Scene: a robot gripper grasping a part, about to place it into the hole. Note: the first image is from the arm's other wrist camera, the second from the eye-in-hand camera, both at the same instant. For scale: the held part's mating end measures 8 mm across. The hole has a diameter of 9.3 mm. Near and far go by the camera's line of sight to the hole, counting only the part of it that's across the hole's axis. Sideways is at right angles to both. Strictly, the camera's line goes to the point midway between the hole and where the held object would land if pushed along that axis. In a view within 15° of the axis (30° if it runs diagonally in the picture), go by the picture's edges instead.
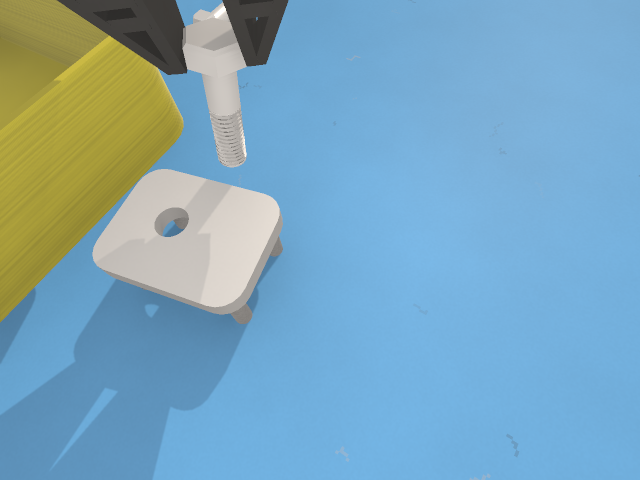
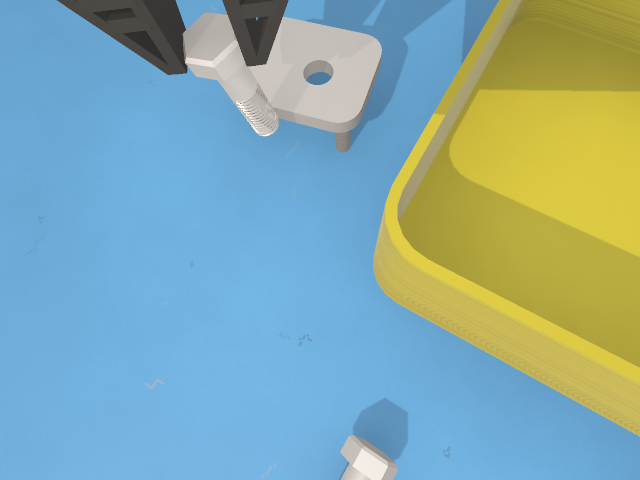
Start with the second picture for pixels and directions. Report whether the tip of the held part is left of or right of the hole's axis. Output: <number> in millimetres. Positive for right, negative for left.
-18.1

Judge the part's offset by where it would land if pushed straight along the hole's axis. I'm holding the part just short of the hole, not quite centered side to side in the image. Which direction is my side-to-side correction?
Rightward.

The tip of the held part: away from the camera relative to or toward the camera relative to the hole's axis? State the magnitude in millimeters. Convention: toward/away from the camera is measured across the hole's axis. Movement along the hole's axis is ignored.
16.2 mm toward

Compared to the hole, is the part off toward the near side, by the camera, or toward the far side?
Toward the near side, 16.2 mm.

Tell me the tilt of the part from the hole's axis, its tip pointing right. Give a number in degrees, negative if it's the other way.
+9

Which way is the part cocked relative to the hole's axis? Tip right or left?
right

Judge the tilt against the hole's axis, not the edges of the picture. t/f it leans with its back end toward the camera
true

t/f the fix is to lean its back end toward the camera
false
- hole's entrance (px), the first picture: (171, 221)
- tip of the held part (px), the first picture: (232, 157)
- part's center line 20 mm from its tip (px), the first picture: (223, 96)
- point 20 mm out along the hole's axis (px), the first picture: (134, 173)
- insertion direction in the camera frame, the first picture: [0.09, 0.49, 0.87]
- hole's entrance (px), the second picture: (318, 72)
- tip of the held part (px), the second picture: (266, 124)
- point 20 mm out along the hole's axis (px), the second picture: (312, 17)
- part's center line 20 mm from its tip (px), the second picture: (238, 81)
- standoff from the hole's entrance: 2.2 mm
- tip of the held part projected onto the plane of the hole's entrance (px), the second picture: (268, 128)
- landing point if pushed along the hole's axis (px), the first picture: (234, 163)
